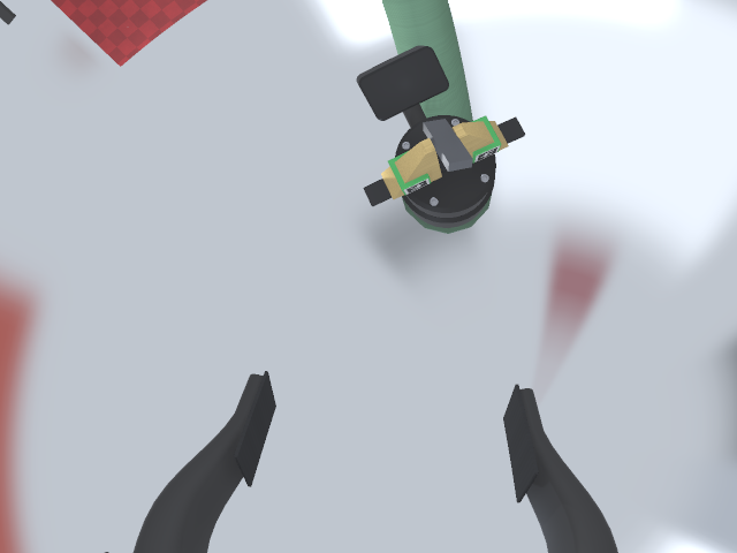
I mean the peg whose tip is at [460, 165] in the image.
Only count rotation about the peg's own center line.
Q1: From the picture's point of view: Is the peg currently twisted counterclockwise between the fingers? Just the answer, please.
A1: no

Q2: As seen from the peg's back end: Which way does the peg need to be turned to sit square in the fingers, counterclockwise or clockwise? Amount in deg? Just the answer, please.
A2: clockwise, 20°
